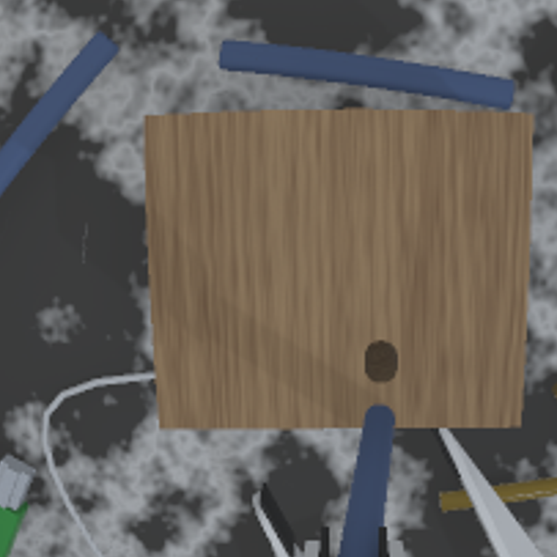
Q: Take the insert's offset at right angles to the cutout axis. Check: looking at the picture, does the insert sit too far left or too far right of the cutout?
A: Too far left

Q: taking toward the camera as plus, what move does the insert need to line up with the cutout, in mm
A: +13.9 mm

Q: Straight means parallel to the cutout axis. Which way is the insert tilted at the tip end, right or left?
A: Right

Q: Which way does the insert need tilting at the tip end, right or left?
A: Left

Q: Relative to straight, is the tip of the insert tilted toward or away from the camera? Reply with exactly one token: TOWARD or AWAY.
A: TOWARD
